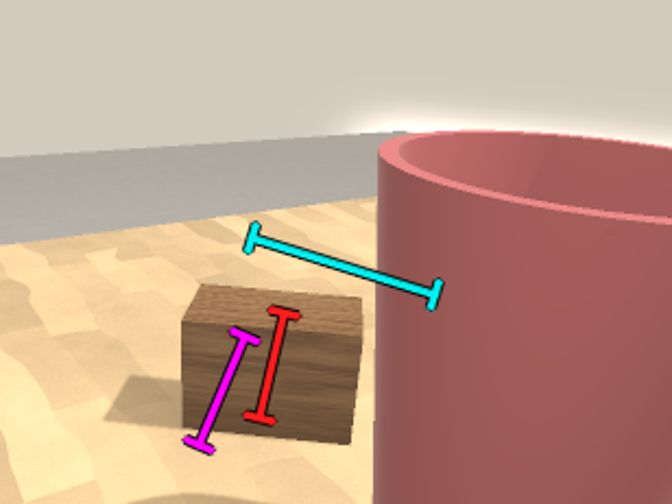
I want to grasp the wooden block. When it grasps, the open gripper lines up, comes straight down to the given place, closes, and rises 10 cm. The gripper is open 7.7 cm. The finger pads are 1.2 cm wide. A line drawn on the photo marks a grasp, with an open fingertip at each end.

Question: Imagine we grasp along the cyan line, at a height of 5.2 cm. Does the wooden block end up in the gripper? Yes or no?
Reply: No
